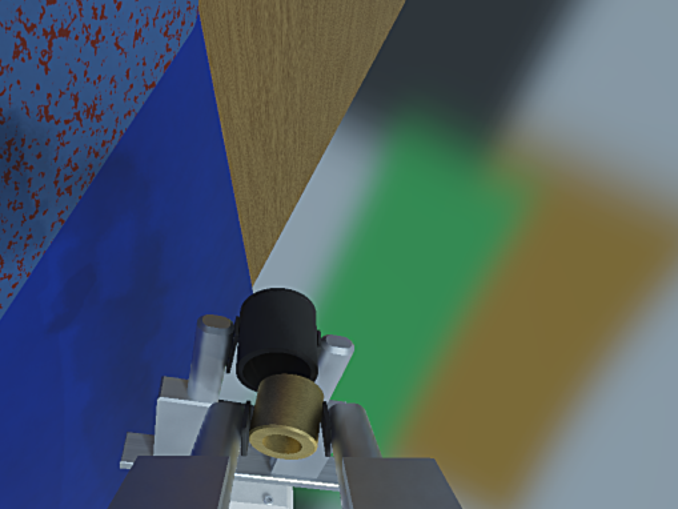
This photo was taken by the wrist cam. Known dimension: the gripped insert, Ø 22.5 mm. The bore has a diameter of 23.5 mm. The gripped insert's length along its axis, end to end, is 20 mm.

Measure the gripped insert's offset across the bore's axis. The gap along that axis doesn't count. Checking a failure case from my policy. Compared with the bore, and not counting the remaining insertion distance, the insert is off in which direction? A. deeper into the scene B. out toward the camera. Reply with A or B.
A
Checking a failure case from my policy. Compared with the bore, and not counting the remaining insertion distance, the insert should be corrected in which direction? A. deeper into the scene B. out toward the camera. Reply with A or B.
B
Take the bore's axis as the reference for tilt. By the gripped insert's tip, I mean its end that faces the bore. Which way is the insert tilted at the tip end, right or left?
Right
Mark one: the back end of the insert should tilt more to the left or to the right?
right
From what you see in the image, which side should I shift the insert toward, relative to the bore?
The left
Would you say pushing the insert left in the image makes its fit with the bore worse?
No
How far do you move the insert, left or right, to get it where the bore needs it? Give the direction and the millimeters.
4.9 mm left
